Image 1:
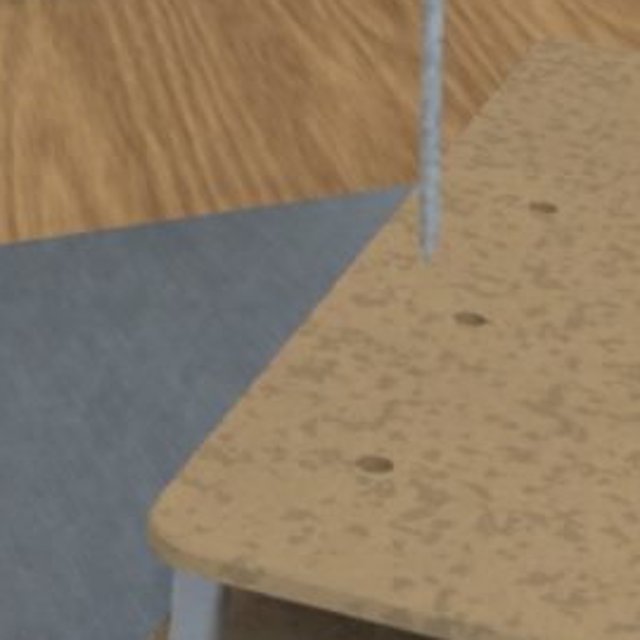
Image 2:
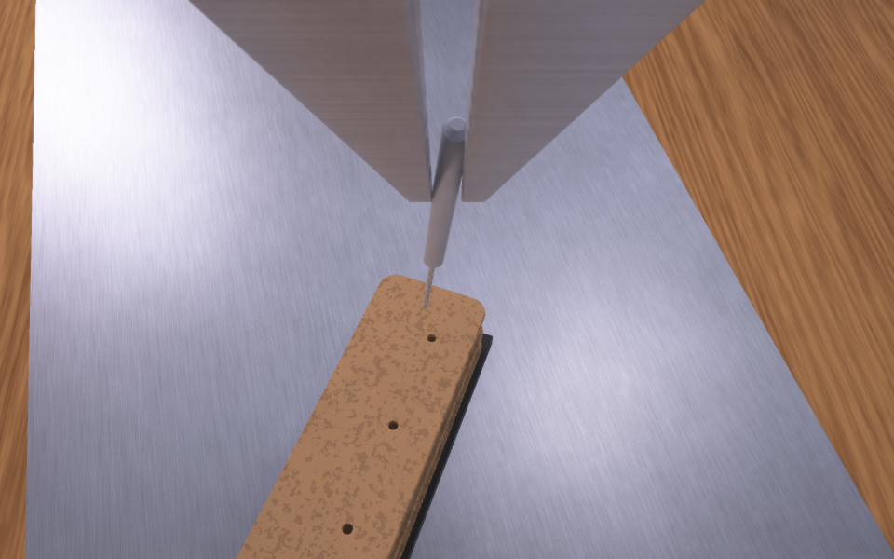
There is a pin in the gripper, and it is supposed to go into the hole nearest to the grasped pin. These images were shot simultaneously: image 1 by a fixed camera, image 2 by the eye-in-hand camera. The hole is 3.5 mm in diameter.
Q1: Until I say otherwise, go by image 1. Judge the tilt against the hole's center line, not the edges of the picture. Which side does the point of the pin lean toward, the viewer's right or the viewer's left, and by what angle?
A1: The viewer's right, 7°
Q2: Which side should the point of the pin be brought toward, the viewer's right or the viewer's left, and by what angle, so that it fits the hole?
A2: The viewer's left, 7°
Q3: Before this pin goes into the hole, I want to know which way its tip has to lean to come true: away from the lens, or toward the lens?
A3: Away from the lens
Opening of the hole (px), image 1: [374, 464]
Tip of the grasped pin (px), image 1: [427, 266]
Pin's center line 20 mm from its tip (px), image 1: [432, 30]
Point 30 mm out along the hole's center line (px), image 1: [417, 150]
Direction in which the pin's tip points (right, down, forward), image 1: [-0.01, 0.93, 0.36]
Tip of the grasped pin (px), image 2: [424, 308]
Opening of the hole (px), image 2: [431, 338]
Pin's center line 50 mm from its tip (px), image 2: [436, 244]
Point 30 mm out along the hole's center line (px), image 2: [429, 296]
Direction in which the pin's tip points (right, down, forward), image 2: [-0.10, 0.40, 0.91]
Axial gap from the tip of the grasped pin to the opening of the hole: 20 mm
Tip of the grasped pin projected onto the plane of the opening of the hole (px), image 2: [426, 335]
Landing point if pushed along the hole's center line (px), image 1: [398, 471]
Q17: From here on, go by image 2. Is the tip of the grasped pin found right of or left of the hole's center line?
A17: Left
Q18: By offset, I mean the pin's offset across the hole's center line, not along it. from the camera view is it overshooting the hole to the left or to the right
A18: to the left
